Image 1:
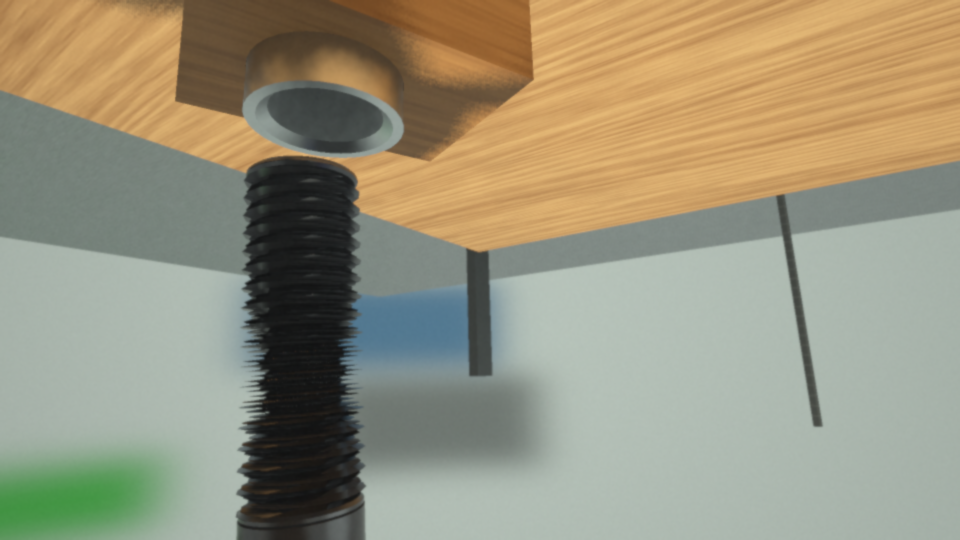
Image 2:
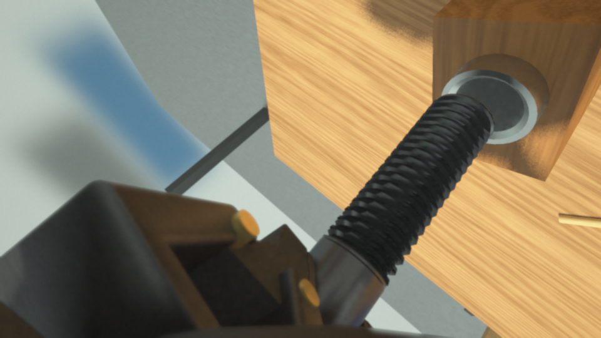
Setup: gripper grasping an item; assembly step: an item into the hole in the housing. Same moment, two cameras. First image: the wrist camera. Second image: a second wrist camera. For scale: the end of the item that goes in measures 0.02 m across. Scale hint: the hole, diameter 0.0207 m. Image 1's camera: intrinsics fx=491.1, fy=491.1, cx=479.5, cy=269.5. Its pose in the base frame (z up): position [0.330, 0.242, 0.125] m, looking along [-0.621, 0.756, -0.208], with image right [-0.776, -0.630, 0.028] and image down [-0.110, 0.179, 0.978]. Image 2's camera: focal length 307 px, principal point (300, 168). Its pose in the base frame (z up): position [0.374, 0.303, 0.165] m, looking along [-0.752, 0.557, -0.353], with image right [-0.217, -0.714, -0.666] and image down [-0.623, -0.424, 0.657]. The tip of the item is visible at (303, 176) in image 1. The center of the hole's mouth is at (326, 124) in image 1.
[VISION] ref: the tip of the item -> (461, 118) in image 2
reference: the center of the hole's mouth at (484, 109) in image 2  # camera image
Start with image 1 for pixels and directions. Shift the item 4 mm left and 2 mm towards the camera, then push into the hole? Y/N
No. That move goes the wrong way. Tilt the item's rear end 2.5 degrees left, pivoting on its tip. Move the item 4 mm right and 2 mm towards the camera. Then push it straight in.
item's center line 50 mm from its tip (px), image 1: (303, 463)
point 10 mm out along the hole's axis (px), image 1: (324, 175)
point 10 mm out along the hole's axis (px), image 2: (469, 128)
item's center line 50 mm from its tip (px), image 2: (366, 242)
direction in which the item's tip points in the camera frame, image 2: [0.65, -0.69, 0.32]
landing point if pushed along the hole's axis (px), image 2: (476, 99)
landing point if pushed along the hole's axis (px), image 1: (306, 127)
